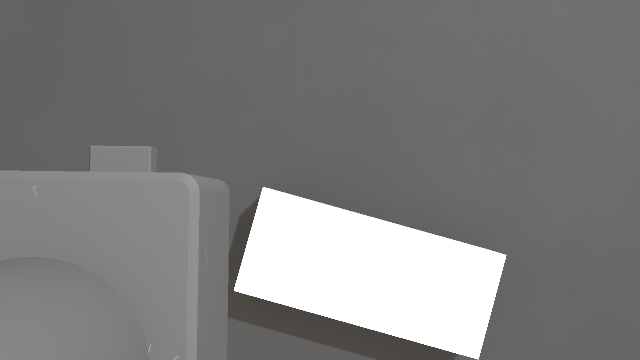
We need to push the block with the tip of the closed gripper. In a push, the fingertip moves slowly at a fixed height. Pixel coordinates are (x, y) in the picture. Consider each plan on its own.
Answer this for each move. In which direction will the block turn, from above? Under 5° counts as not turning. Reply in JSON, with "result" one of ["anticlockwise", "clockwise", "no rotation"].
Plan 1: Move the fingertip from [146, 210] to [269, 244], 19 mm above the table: {"result": "no rotation"}
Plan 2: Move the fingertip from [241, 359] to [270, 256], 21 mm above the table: {"result": "clockwise"}
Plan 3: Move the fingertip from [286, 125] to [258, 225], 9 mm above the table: {"result": "anticlockwise"}
